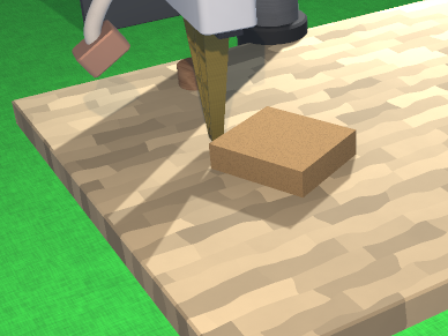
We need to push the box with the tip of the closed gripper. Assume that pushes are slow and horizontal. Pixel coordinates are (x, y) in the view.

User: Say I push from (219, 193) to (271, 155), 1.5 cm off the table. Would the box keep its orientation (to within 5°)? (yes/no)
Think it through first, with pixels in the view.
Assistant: In the view, it goes mostly right.
The center of mass is at (283, 149).
The push's line passes through the center of mass.
Pushing right, through the center of mass, slides it with almost no turn.
Answer: yes
